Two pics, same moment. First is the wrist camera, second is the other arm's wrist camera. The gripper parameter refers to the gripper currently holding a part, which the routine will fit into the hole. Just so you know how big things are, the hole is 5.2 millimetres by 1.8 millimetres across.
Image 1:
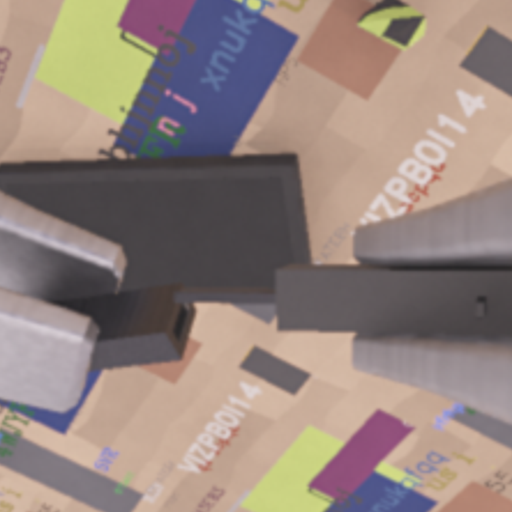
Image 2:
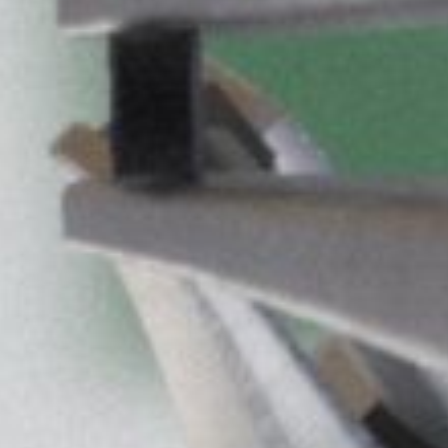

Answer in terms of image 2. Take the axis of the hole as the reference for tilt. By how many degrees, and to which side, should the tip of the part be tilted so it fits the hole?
10.6° to the left
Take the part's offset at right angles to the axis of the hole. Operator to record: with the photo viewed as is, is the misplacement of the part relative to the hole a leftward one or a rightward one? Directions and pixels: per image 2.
Rightward
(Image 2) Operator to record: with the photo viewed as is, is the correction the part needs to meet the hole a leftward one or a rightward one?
Leftward
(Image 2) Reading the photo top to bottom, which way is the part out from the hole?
Toward the bottom
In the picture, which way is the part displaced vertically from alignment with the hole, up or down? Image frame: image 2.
Down
